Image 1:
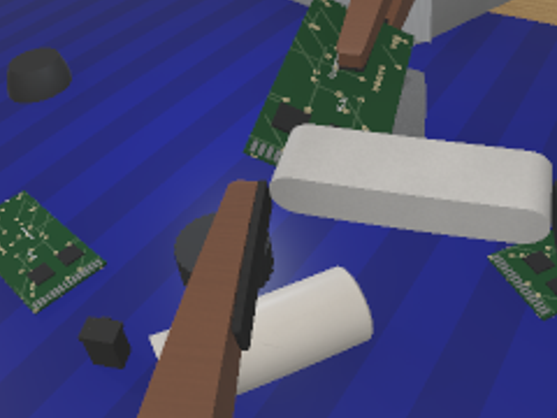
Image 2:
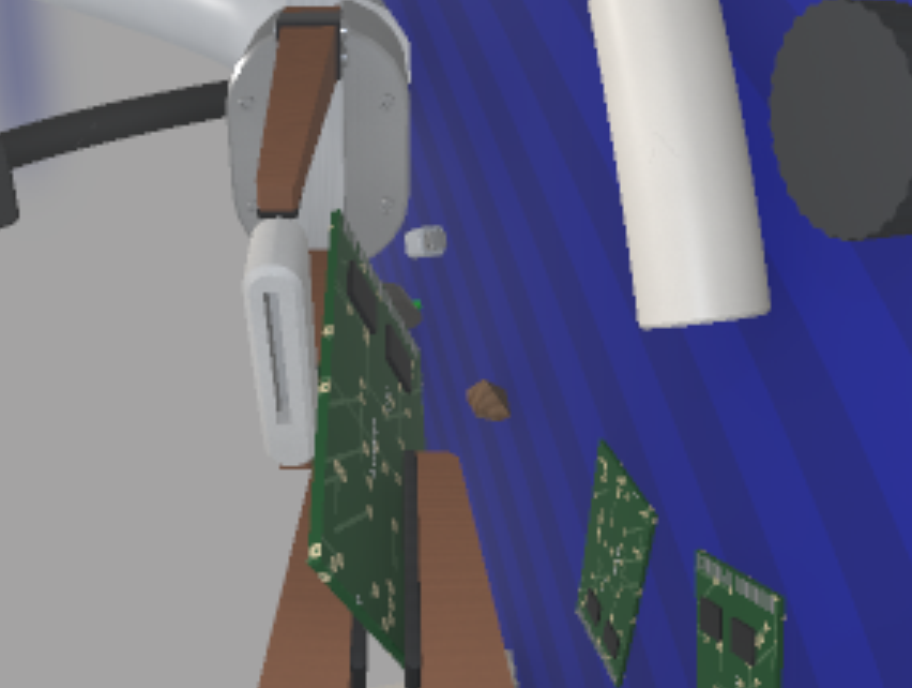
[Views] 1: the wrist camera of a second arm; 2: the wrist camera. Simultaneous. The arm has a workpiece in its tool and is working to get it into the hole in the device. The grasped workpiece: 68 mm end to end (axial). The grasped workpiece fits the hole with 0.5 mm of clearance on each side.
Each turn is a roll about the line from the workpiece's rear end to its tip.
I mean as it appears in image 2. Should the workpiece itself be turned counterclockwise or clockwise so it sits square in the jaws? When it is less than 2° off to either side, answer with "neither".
Clockwise
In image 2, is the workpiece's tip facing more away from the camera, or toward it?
Away
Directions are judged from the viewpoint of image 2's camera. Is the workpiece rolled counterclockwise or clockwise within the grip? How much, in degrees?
Counterclockwise, 24°
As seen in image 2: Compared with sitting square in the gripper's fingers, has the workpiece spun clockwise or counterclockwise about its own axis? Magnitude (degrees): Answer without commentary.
Counterclockwise, 24°
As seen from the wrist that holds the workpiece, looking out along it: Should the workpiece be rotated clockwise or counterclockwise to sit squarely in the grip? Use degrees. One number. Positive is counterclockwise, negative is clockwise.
-24
